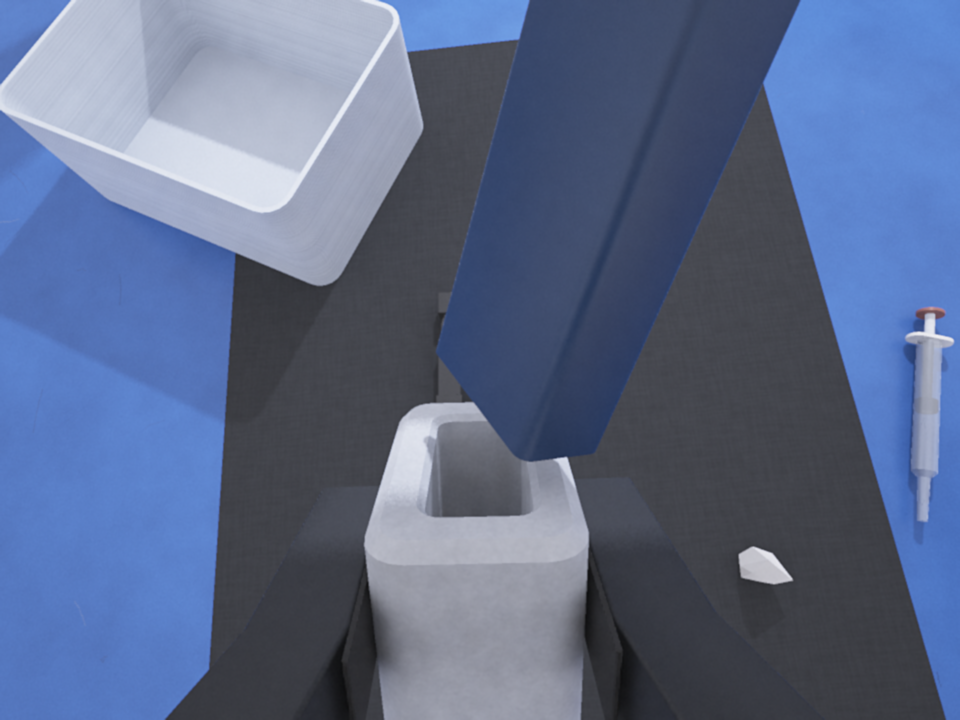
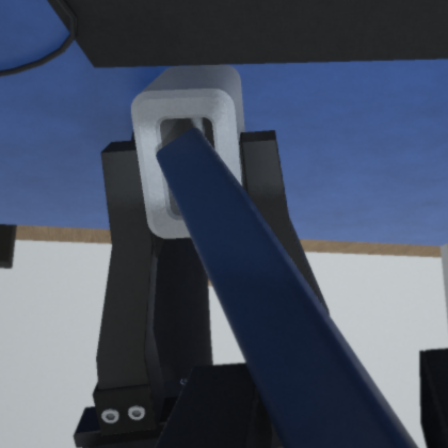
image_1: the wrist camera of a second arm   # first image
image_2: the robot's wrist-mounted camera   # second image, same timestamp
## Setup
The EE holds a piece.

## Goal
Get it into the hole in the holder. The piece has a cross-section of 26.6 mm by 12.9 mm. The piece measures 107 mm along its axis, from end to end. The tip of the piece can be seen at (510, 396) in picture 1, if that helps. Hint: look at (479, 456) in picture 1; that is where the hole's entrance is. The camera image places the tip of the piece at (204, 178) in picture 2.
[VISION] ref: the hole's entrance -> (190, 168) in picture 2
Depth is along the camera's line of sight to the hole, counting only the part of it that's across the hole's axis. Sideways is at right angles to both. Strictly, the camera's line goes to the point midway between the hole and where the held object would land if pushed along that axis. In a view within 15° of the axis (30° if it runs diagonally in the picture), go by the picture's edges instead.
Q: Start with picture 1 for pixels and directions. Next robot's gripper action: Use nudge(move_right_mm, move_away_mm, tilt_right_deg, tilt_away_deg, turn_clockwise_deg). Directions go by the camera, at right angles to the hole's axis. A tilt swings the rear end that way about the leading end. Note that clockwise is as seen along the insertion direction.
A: nudge(-4.6, 0.0, -17, 8, 29)
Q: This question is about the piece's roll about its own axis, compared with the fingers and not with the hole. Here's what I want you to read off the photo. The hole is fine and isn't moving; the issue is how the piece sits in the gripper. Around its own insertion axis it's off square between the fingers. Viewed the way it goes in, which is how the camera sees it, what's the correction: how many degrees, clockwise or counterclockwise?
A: 25 degrees clockwise
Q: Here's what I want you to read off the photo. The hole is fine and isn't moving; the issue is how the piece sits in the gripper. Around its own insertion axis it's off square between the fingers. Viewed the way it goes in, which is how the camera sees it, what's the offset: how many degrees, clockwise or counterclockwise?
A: 25 degrees counterclockwise
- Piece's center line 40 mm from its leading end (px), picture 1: (616, 90)
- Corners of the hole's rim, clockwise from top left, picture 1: (438, 416), (520, 414), (535, 510), (422, 513)
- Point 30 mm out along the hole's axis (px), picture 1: (472, 248)
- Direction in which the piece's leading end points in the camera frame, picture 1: [-0.26, 0.85, 0.45]
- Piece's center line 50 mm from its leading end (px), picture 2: (263, 280)
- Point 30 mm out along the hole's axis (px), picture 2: (176, 206)
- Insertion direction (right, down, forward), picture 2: [-0.14, -0.35, 0.93]
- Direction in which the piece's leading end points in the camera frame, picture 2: [-0.42, -0.44, 0.79]
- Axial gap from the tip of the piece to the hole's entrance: 9 mm
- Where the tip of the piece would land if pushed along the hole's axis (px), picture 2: (207, 167)
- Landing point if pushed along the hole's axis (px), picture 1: (510, 455)
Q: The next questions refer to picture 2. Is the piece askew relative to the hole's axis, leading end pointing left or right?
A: Left
